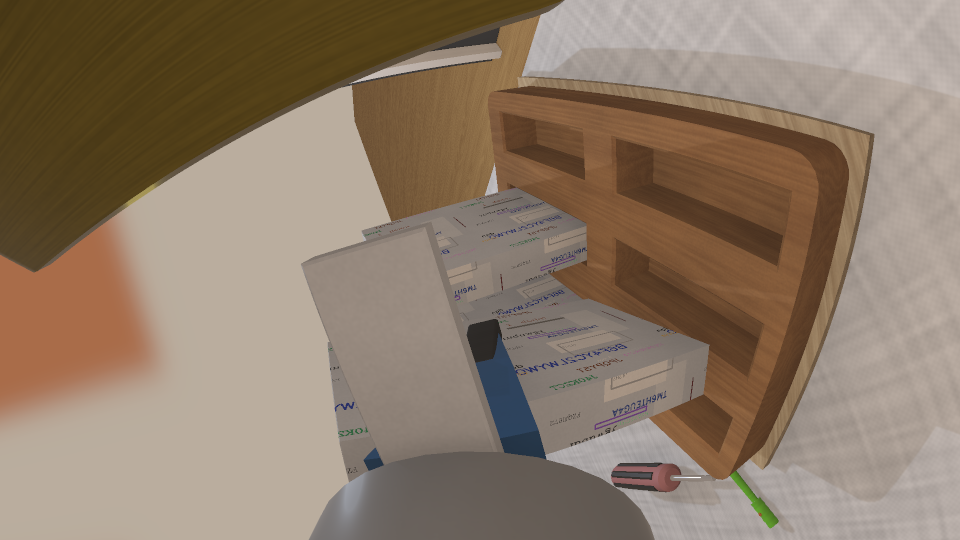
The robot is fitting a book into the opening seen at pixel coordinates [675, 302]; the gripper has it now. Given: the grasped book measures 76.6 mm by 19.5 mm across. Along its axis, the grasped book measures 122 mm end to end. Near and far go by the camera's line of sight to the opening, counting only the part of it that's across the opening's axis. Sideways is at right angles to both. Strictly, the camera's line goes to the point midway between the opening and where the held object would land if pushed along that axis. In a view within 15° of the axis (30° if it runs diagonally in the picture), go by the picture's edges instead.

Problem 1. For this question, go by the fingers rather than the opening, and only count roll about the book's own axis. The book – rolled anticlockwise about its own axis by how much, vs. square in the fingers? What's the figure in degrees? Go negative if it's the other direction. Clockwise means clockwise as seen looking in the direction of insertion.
-3
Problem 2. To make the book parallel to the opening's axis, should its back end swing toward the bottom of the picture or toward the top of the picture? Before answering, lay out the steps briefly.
Leading end at x=639, y=340
50 mm back along its center line: x=535, y=367
If it were straight, that would be at x=538, y=389
The difference has a component of 20.8 px toward the top of the picture
At about 2.67 px/mm, that's 20.8 / 2.67 = 7.8 mm
Its back end leans asin(7.8 / 50) = 9° that way, so its leading end points toward the bottom of the picture
Answer: Down
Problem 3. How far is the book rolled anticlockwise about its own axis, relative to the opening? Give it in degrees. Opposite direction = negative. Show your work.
Across its leading end, its midline runs from x=638, y=361 to x=640, y=318
Matched to the opening, that would run from x=634, y=358 to x=644, y=320
So it's rolled about 15° anticlockwise
Answer: 15
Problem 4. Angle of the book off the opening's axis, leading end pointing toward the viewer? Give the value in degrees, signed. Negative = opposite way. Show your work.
If it were straight, the book would be seen about 56° from end-on
It's seen about 51° from end-on
Its back end leans 56 - 51 = 5° toward the viewer, so its leading end points away from the viewer
Answer: -5
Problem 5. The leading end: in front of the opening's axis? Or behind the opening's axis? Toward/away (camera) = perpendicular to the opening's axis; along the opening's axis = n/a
Behind
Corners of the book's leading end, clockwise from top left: x=589, y=298, x=709, y=344, x=703, y=394, x=588, y=336
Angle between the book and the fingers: 66 degrees
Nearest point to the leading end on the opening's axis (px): x=652, y=314
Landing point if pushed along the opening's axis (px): x=661, y=328
